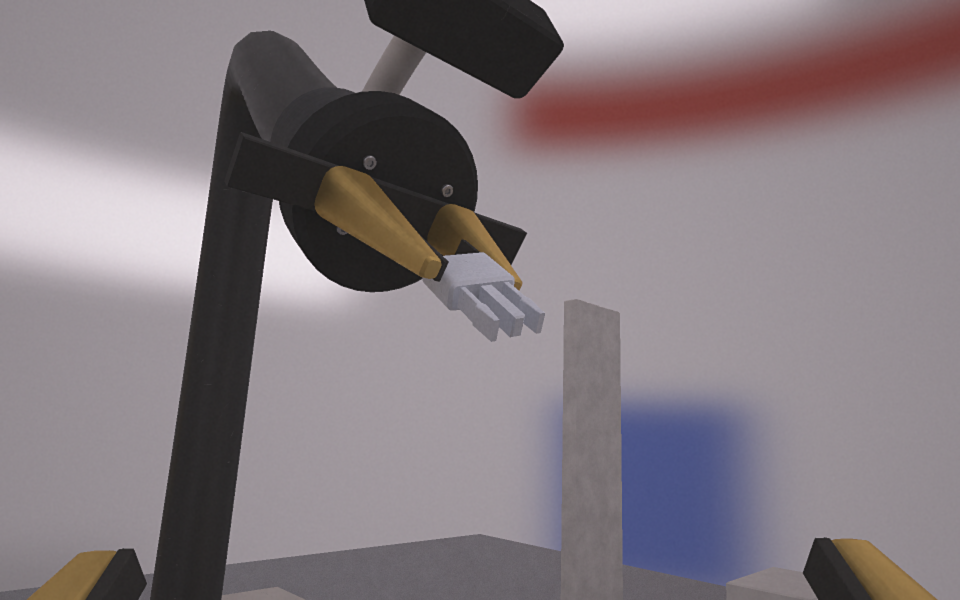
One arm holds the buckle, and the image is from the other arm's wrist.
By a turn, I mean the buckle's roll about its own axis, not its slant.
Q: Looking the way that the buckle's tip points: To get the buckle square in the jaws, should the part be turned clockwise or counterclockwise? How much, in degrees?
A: 19° counterclockwise
